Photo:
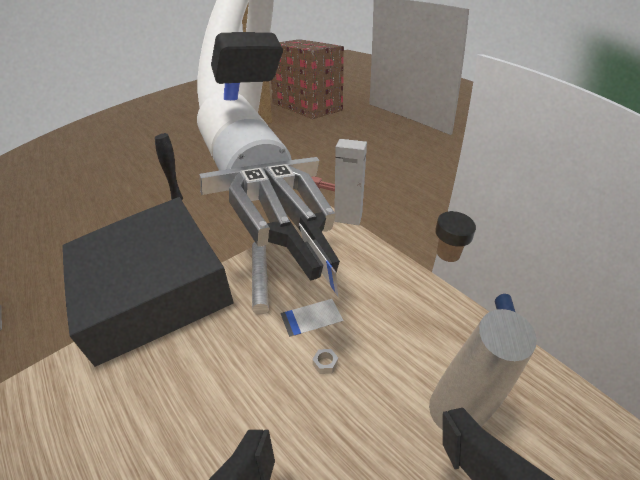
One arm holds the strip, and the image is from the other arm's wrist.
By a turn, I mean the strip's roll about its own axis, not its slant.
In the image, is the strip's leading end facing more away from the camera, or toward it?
toward
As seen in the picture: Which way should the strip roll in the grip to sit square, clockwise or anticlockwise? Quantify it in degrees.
clockwise, 17°
